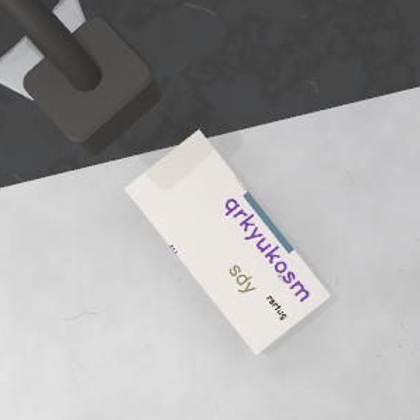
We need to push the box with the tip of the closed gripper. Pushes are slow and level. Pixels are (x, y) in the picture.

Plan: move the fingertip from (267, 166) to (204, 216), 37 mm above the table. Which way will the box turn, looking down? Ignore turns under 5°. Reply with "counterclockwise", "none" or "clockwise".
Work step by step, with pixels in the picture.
In the picture, it goes mostly left.
The center of mass is at (228, 245).
The push's line passes above the center of mass.
Pushing left, above the center of mass, turns it counterclockwise.
Answer: counterclockwise
